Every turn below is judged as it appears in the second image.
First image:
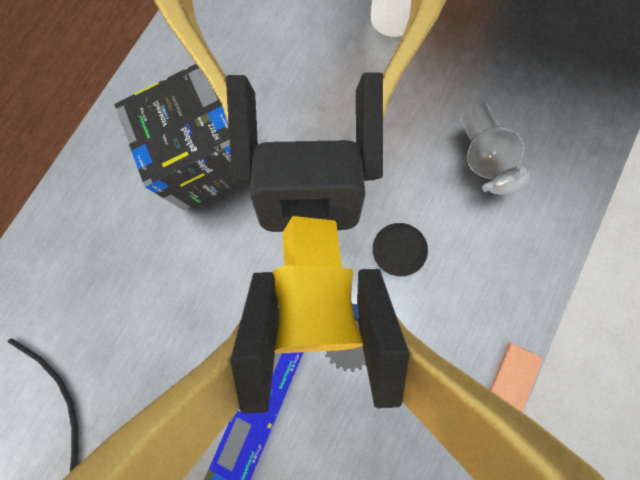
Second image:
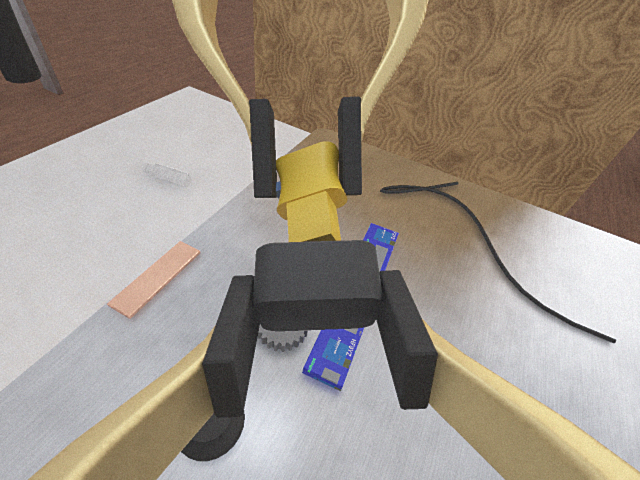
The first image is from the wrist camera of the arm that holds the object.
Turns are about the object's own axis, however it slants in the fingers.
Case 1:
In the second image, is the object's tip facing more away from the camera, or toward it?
Toward
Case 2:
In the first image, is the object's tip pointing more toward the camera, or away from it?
Away
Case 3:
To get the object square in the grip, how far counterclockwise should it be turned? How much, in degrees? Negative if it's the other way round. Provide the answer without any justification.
-21
